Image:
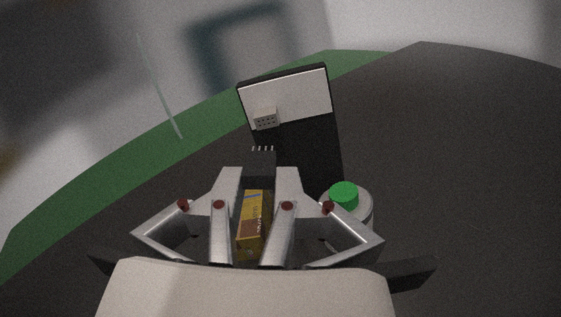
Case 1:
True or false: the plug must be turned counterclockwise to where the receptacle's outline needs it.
True

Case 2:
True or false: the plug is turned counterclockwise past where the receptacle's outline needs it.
False

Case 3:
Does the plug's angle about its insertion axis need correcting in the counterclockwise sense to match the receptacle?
Yes.

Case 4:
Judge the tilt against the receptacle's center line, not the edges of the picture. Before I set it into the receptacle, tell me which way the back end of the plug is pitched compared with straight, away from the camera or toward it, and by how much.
Toward the camera by 6°

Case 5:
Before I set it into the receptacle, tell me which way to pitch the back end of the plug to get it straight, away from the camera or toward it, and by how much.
Away from the camera by 6°

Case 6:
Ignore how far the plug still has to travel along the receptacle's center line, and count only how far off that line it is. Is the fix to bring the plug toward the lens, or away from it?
Away from the lens, 3.9 mm.
